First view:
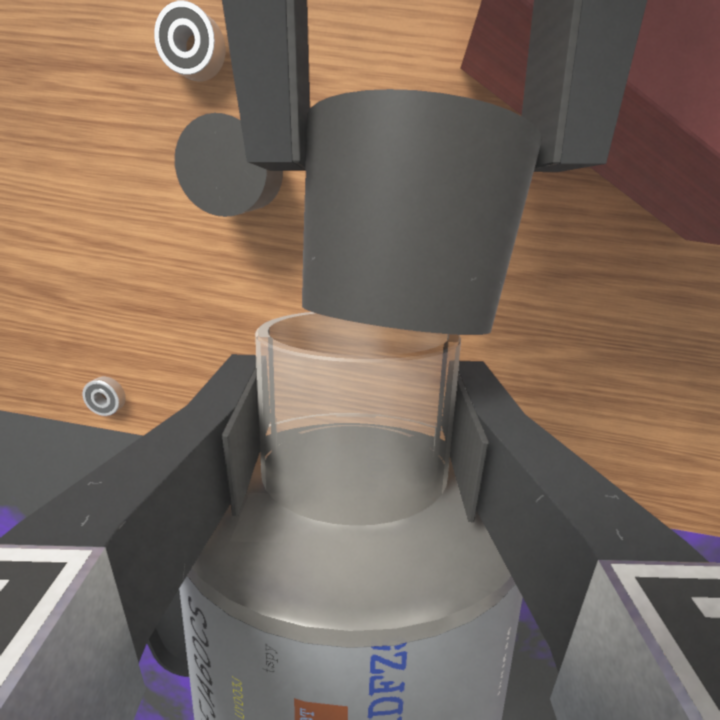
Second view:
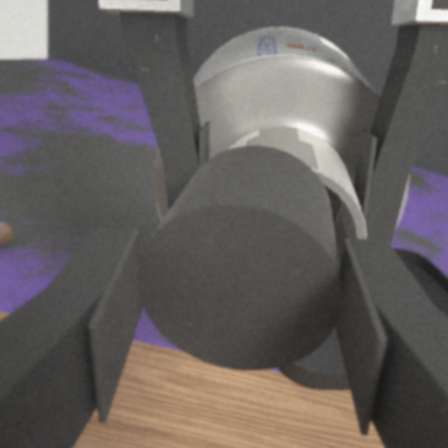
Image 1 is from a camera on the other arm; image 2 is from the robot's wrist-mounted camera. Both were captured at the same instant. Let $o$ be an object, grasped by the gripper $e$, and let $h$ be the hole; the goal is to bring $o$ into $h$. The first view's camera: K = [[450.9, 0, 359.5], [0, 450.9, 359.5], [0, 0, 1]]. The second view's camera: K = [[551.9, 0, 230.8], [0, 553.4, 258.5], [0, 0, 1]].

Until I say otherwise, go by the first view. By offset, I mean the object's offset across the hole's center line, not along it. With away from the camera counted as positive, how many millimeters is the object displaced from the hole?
-9.0 mm
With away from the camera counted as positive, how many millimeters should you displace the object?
9.0 mm
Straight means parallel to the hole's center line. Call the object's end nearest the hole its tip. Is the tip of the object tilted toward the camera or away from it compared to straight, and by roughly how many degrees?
Toward the camera, 6°
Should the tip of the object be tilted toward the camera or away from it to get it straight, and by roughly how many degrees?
Away from the camera, 6°
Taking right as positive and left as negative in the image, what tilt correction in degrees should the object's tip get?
5°
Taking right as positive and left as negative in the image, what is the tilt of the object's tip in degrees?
-5°
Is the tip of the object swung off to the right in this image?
No.
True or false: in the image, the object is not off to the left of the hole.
True
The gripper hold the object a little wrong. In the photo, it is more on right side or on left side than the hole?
Right side
